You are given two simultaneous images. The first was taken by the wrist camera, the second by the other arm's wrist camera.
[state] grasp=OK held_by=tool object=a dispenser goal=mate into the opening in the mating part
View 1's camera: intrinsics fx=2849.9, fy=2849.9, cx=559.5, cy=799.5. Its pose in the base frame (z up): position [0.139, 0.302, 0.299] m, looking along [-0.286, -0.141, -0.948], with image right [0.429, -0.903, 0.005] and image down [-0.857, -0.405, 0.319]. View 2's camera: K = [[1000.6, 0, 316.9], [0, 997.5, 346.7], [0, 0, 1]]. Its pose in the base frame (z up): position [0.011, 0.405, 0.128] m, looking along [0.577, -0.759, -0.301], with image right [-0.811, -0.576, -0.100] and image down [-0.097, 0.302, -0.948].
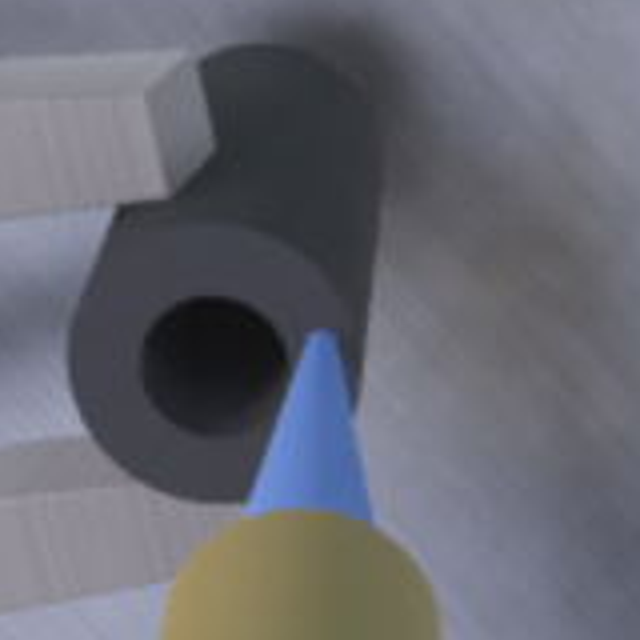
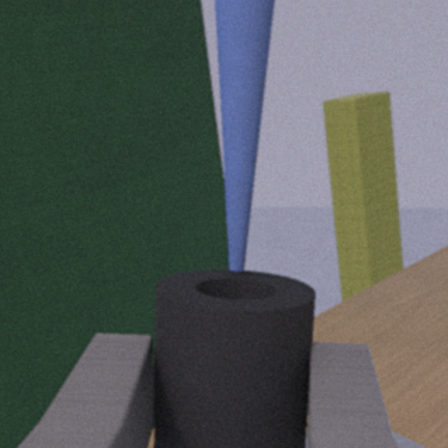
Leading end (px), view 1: (321, 344)
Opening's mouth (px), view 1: (214, 367)
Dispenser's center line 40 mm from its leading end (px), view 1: (307, 556)
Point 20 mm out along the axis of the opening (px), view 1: (189, 470)
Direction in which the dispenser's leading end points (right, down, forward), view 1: [-0.05, -0.45, 0.89]
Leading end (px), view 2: (237, 269)
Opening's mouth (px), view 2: (236, 288)
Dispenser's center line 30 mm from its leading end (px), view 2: (243, 45)
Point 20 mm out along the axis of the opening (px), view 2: (242, 135)
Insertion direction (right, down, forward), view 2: [-0.06, 0.95, 0.31]
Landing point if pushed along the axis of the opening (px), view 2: (236, 274)
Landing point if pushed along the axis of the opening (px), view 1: (322, 341)

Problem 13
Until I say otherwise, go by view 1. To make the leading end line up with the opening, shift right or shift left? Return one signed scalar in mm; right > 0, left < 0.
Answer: -7

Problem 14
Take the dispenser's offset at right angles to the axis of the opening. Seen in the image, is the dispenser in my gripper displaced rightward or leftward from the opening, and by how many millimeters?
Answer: Rightward, 7 mm

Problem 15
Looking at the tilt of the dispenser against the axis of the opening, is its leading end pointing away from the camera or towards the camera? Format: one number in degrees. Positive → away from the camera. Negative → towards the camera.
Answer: 1

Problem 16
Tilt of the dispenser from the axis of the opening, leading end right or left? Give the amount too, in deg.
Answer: Left, 1°

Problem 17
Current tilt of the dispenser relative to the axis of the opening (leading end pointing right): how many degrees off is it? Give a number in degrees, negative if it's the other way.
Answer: -1

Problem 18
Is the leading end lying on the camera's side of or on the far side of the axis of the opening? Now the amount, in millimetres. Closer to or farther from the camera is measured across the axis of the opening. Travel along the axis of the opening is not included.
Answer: Camera's side, 4 mm

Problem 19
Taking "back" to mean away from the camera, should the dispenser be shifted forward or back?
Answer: back
